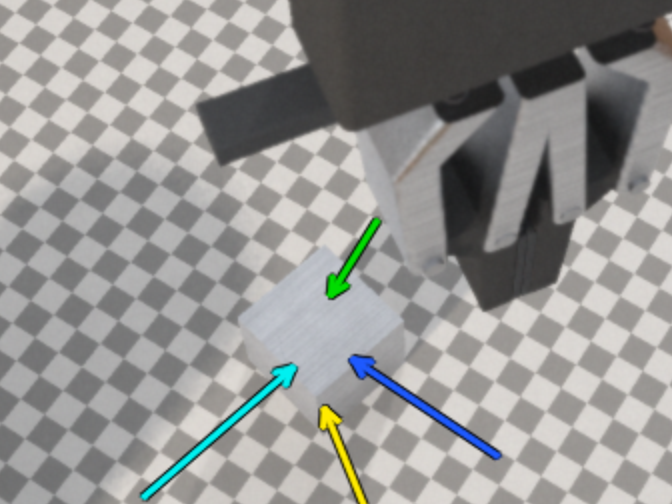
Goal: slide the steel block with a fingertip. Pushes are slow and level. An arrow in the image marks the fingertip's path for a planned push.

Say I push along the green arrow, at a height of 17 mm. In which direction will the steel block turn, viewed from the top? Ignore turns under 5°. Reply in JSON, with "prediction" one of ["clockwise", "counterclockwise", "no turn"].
{"prediction": "counterclockwise"}
